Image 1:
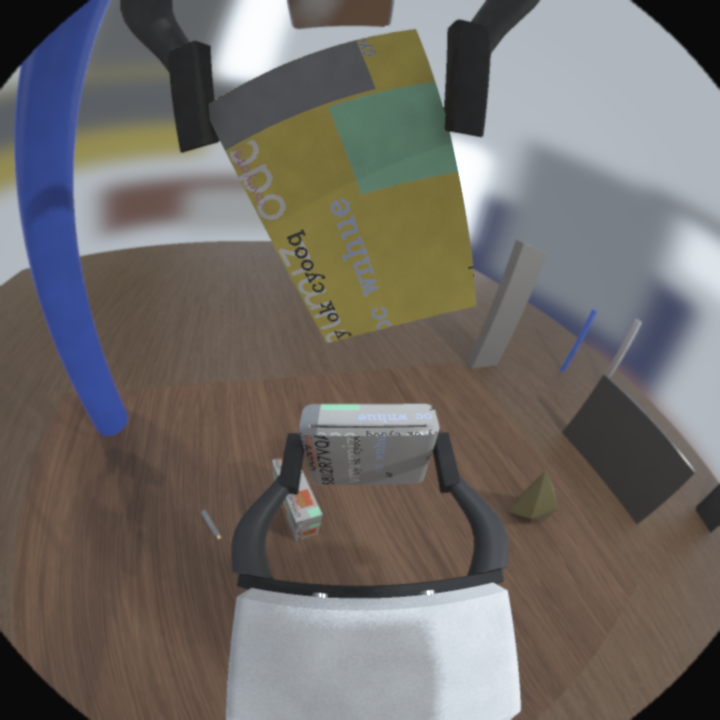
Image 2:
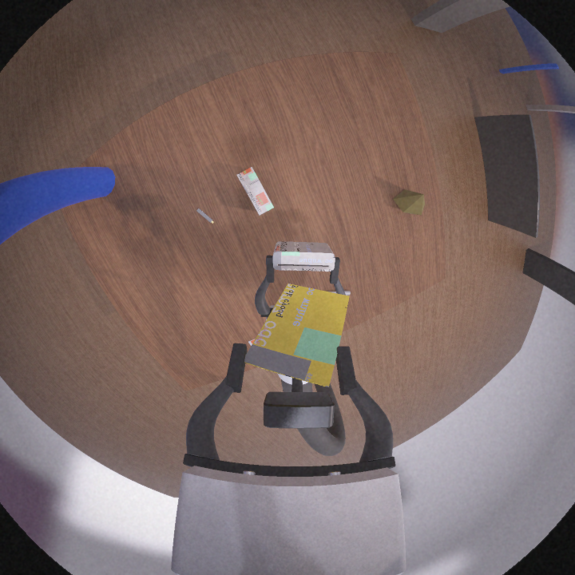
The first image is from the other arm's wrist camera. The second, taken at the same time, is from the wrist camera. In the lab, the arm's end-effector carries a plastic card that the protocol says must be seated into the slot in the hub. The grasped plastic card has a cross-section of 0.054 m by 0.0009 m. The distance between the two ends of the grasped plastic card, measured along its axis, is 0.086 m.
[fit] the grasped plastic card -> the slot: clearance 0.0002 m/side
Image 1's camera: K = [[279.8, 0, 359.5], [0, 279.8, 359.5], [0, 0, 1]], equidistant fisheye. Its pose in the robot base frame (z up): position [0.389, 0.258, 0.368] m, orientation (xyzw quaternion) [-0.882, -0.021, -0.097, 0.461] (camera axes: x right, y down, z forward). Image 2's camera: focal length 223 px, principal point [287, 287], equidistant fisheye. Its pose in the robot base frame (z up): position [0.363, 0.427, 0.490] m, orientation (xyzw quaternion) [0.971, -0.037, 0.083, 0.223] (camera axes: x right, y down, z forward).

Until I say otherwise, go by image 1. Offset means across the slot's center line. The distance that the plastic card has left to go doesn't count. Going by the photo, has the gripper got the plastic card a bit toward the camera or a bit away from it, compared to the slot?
A bit toward the camera, 1 mm.
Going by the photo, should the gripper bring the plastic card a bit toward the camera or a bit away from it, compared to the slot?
A bit away from the camera, 1 mm.
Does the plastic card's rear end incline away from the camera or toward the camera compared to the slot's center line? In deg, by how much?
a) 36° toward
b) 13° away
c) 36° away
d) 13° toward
d
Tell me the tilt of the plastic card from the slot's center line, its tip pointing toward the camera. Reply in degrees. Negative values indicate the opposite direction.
-13
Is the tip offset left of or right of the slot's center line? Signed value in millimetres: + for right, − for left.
10
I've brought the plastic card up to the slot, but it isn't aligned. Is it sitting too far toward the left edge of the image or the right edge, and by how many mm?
The right edge, 10 mm
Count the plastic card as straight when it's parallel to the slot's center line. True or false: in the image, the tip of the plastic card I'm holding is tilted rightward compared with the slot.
True
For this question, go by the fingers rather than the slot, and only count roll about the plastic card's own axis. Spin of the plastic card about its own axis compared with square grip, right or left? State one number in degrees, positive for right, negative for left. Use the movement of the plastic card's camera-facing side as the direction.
2
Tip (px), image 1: [400, 323]
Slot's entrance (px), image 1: [368, 426]
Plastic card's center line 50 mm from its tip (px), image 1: [352, 179]
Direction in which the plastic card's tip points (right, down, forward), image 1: [0.31, 0.66, 0.69]
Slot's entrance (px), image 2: [303, 265]
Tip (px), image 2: [318, 289]
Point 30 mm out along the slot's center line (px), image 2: [305, 276]
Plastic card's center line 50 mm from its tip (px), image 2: [301, 332]
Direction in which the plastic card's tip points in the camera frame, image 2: [0.33, -0.57, 0.76]
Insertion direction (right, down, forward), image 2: [0.01, -0.43, 0.90]
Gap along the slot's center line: 54 mm
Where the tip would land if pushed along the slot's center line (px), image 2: [312, 267]
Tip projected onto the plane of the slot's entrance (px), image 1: [390, 429]
